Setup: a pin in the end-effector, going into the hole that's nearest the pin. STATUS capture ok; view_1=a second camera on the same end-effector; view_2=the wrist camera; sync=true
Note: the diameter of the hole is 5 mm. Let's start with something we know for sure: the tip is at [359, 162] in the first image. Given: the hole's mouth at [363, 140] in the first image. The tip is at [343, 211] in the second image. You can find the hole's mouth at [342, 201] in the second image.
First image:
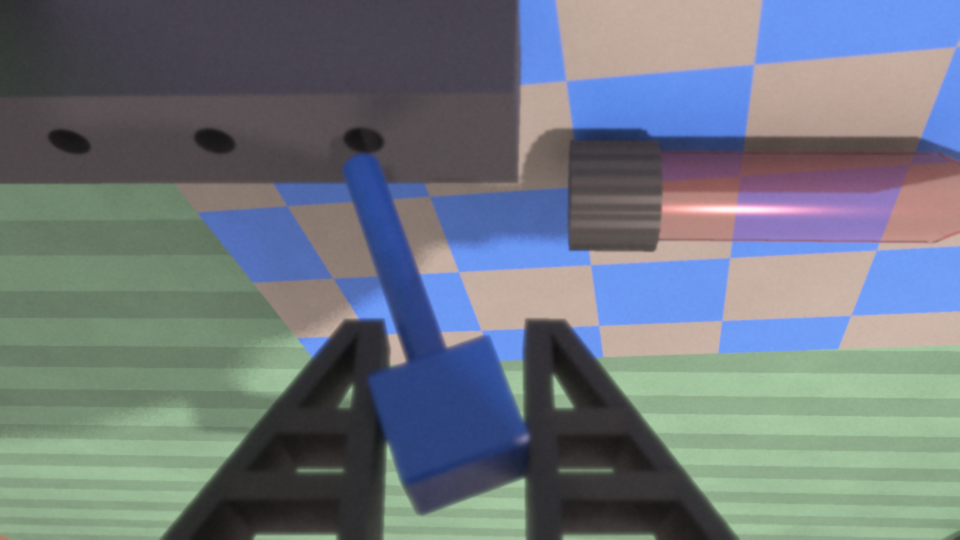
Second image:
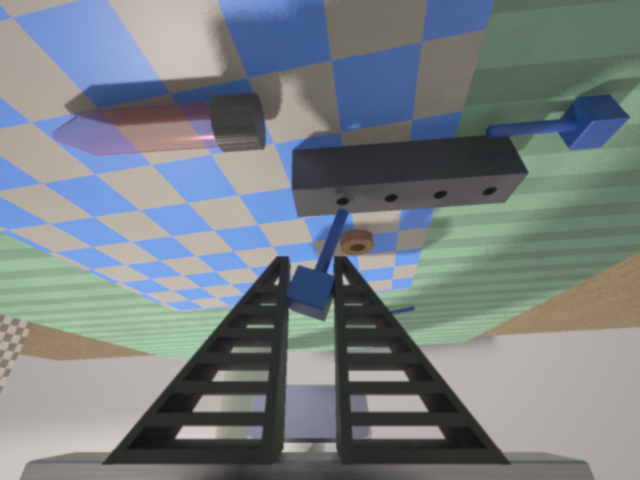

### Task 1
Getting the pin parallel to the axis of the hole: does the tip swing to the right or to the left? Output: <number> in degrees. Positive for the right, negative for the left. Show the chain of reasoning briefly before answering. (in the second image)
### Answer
Tip at [343, 211]
30 mm back along its center line: [316, 280]
If it were straight, that would be at [351, 286]
The difference has a component of 33.8 px to the left
At about 3.07 px/mm, that's 33.8 / 3.07 = 11.0 mm
Its back end leans asin(11.0 / 30) = 22° that way, so its tip points to the right
So: -22
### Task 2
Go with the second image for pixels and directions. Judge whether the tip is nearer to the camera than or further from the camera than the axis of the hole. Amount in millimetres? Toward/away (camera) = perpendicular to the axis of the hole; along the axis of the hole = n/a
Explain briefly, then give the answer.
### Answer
The second image: tip at [343, 211], hole at [342, 201]
The first image: tip at [359, 162], hole at [363, 140]
Let g be the gap along the axis, d the offset away from the second image's camera, and s the offset to the right in the second image
s ≈ 0.0 mm
In the second image it looks 3.5 mm out along the axis: 0.79 g + 0.61 d = 3.5
In the first image it looks 2.6 mm out along the axis: 0.79 g - 0.58 d + 0.2 s = 2.6
Solving: g = 3.8 mm, d = 0.8 mm
So: Further, 0.8 mm
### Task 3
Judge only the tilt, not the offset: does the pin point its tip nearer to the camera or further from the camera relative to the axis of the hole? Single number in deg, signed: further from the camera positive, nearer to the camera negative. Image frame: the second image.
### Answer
4
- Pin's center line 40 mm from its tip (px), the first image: [469, 477]
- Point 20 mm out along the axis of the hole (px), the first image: [343, 285]
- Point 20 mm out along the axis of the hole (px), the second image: [347, 247]
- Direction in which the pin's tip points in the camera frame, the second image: [0.33, -0.81, 0.48]
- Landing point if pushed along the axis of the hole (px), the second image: [342, 202]
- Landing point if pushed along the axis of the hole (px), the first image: [362, 136]
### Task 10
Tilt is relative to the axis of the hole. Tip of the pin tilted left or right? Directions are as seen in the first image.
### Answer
Left
